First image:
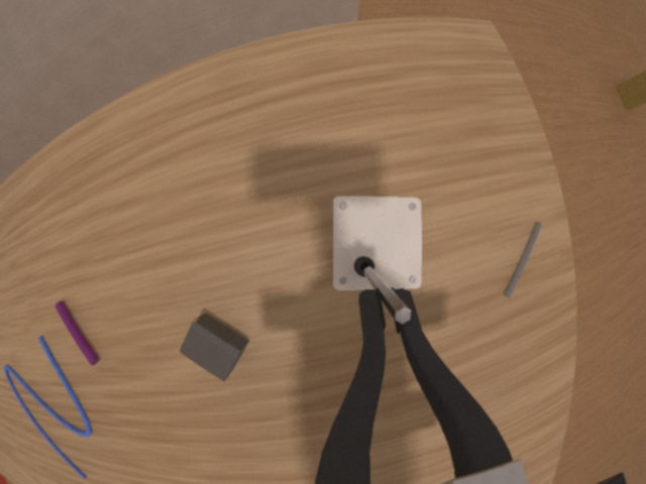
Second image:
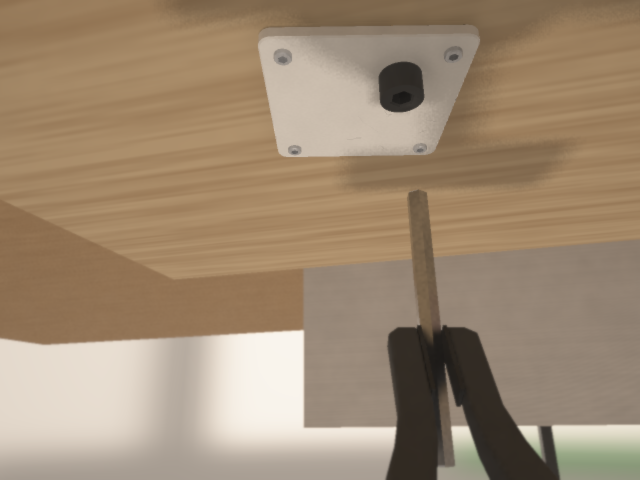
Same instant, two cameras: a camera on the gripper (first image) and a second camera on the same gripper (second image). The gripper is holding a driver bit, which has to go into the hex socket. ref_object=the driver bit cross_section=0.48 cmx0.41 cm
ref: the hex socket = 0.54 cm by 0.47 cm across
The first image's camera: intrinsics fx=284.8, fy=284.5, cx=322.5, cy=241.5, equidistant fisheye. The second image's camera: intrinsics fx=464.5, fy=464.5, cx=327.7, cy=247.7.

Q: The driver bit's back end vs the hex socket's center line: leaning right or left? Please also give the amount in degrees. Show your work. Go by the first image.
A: Tip at (368,271)
50 mm back along its center line: (397,308)
If it were straight, that would be at (395,289)
The difference has a component of 3.3 px right
At about 3.58 px/mm, that's 3.3 / 3.58 = 0.9 mm
Its back end leans asin(0.9 / 50) = 1° that way, so its tip points left
So: 1 degree right
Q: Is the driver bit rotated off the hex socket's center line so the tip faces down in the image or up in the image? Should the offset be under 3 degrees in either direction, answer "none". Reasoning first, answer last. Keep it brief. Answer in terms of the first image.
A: Tip at (368,271)
50 mm back along its center line: (397,308)
If it were straight, that would be at (395,289)
The difference has a component of 18.9 px down in the image
At about 3.63 px/mm, that's 18.9 / 3.63 = 5.2 mm
Its back end leans asin(5.2 / 50) = 6° that way, so its tip points up in the image
So: Up
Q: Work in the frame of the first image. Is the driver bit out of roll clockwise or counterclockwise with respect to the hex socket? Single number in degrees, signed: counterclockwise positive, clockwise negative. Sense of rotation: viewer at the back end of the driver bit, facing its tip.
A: 0
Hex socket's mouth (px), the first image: (364,266)
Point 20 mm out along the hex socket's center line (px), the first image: (370,270)
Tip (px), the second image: (416,194)
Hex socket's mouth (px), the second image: (402,99)
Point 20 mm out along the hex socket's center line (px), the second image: (408,172)
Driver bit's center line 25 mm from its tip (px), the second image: (426,298)
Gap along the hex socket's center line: 25.6 mm
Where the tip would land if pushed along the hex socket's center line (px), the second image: (408,99)
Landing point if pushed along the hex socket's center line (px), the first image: (361,267)
